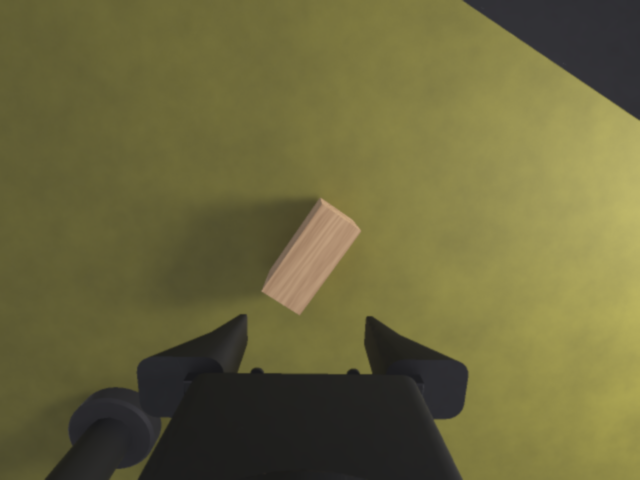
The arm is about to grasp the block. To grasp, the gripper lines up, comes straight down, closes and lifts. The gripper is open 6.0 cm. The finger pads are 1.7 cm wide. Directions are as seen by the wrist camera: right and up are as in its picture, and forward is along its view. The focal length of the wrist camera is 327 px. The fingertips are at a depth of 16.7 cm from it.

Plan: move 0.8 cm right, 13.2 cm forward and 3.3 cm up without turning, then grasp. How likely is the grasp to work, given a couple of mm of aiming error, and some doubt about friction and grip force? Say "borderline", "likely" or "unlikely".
unlikely

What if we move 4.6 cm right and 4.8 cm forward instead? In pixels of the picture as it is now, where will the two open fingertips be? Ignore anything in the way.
(333, 309) and (423, 310)

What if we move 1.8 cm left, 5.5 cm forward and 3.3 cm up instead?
(239, 257) and (327, 259)

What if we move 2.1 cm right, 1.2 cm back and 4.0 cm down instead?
(285, 421) and (411, 421)

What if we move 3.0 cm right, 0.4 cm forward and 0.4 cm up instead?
(307, 319) and (421, 321)

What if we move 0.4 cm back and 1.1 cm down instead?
(245, 353) and (365, 354)

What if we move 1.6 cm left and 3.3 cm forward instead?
(234, 314) and (332, 315)

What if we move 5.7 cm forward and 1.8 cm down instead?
(266, 331) and (353, 332)

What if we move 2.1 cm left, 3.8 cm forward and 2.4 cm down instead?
(226, 351) and (322, 352)
